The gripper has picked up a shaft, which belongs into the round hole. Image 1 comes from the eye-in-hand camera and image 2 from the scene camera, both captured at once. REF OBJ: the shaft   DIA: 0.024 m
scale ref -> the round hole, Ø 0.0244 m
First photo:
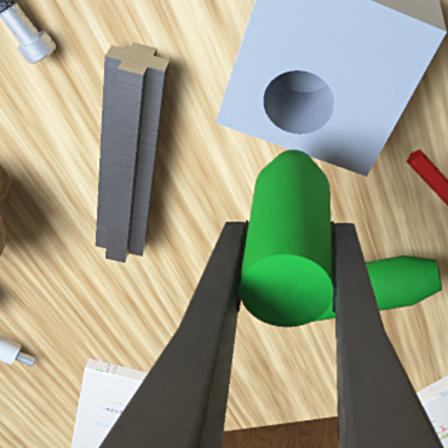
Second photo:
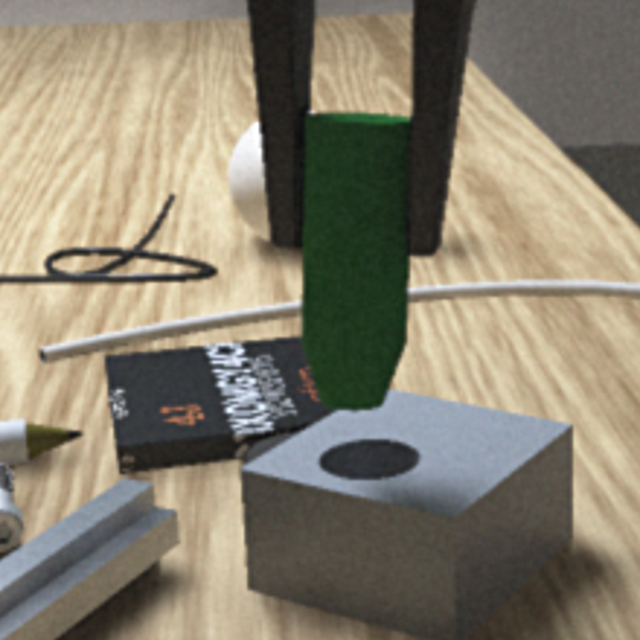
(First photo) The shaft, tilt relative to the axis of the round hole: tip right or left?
Left
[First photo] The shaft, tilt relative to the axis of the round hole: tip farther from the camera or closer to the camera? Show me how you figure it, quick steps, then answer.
Tip at [293, 168]
50 mm back along its center line: [288, 257]
If it were straight, that would be at [280, 272]
The difference has a component of 14.8 px closer to the camera
At about 2.63 px/mm, that's 14.8 / 2.63 = 5.6 mm
Its back end leans asin(5.6 / 50) = 6° that way, so its tip points farther from the camera
=> Farther
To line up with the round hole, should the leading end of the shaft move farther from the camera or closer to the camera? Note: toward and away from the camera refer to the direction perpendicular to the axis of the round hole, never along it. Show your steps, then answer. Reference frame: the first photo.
The first photo: tip at [293, 168], round hole at [298, 103]
The second photo: tip at [352, 402], round hole at [369, 459]
Let g be the gap along the axis, d the offset away from the first photo's camera, and s the offset to the right in the first photo
s ≈ 1.1 mm
In the first photo it looks 21.3 mm out along the axis: 0.5 g + 0.87 d = 21.3
In the second photo it looks 13.1 mm out along the axis: 0.92 g - 0.38 d - 0.14 s = 13.1
Solving: g = 19.8 mm, d = 13.1 mm
=> Closer
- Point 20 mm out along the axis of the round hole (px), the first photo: [294, 134]
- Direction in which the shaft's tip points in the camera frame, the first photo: [0.00, -0.59, 0.81]
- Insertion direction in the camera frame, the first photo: [0.05, -0.67, 0.74]
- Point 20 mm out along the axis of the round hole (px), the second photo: [366, 381]
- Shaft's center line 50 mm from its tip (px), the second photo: [358, 184]
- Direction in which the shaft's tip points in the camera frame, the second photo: [-0.05, 0.98, 0.20]
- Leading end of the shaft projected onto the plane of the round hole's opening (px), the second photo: [355, 482]
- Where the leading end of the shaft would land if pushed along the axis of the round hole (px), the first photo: [297, 136]
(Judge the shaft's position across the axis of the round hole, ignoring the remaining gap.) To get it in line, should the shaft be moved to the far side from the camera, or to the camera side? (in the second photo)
To the far side from the camera, 12.8 mm.
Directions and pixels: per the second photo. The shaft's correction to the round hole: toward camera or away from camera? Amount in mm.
Away from camera, 12.8 mm.
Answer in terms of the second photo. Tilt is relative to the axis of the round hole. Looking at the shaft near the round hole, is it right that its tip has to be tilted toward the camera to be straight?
No
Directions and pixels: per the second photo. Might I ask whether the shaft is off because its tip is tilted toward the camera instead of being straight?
Yes
